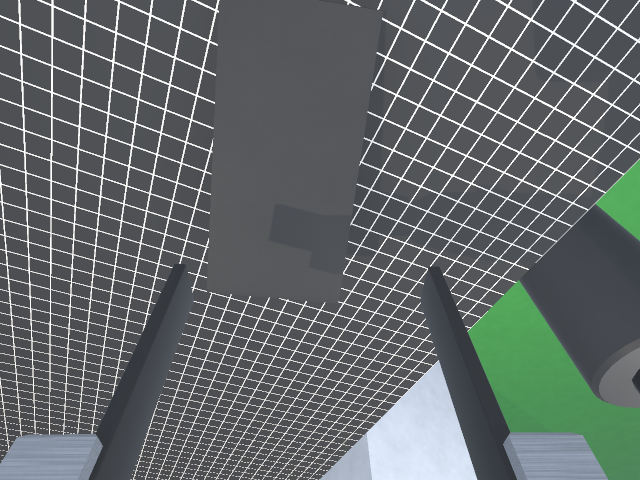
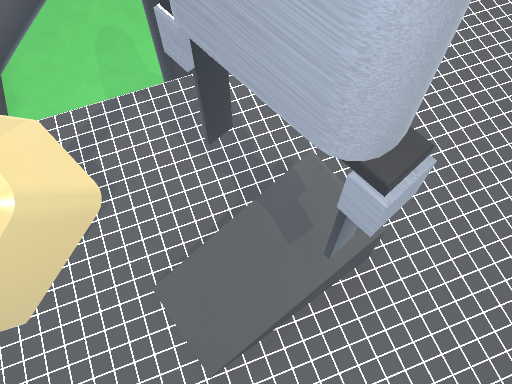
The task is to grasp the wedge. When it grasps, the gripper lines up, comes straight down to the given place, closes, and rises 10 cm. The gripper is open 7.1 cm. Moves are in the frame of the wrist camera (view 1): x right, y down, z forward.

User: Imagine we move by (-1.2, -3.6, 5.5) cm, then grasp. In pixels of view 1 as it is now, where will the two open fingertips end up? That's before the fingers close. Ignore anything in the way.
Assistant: (206, 186) and (362, 189)

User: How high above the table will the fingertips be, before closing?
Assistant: 0.6 cm

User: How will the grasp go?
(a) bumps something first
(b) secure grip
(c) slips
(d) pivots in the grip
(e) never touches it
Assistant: b

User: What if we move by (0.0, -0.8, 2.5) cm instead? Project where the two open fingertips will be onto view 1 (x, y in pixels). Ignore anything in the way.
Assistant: (214, 250) and (404, 253)

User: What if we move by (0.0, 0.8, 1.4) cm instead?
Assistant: (205, 299) and (412, 300)

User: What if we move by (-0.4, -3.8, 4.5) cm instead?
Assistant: (217, 180) and (384, 183)

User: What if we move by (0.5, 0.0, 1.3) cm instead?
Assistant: (220, 276) and (428, 278)

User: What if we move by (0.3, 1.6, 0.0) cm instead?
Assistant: (202, 333) and (434, 334)

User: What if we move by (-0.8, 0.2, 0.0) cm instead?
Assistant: (166, 287) and (398, 289)

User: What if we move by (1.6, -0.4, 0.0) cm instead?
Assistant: (245, 266) and (476, 269)
